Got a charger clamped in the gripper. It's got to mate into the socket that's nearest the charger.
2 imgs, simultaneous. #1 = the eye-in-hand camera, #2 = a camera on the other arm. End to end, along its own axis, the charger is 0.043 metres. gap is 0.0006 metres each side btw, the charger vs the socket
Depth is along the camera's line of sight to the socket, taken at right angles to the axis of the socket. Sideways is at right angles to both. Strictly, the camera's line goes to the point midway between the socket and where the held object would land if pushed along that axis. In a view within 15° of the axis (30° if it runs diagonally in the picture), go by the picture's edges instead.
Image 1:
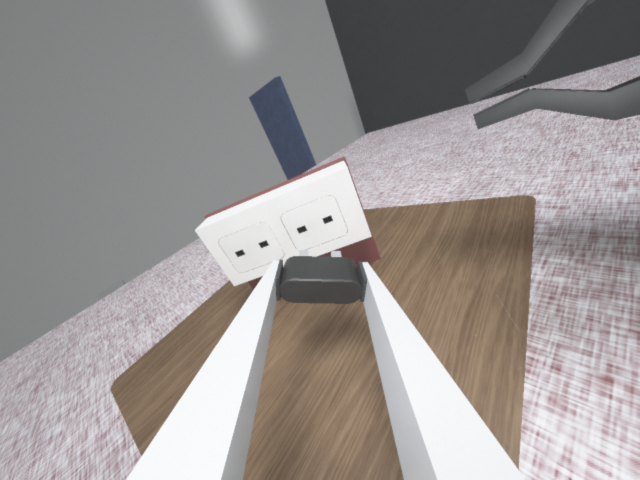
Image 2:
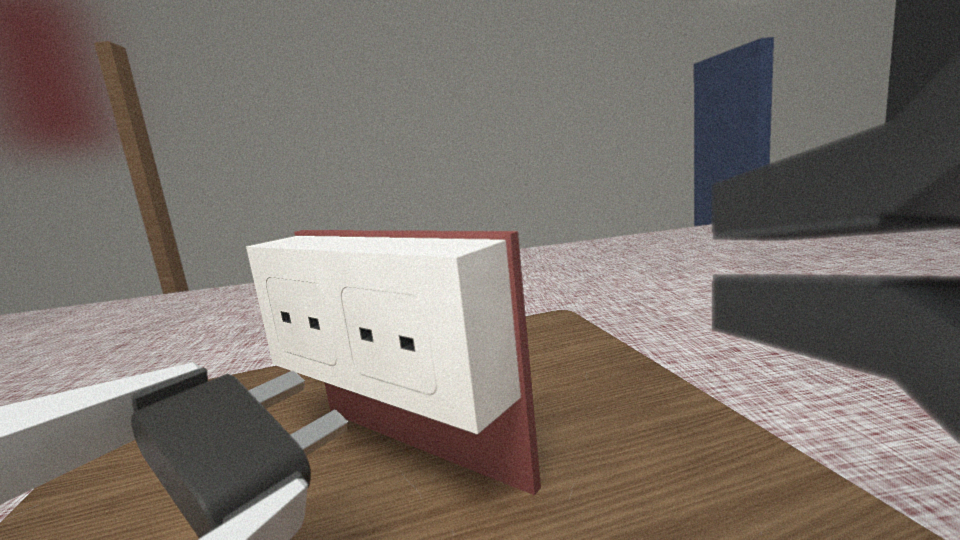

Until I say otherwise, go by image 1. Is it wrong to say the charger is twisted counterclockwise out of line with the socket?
Yes
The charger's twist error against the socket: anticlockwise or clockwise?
The twist error is clockwise.
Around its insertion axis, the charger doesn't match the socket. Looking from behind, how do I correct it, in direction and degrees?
Counter-clockwise by 25°
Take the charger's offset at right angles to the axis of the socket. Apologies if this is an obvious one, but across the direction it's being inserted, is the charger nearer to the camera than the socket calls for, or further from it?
further
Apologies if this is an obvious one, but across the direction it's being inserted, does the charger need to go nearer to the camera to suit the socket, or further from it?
nearer
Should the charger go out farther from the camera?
No
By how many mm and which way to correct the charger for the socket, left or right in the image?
3.5 mm left
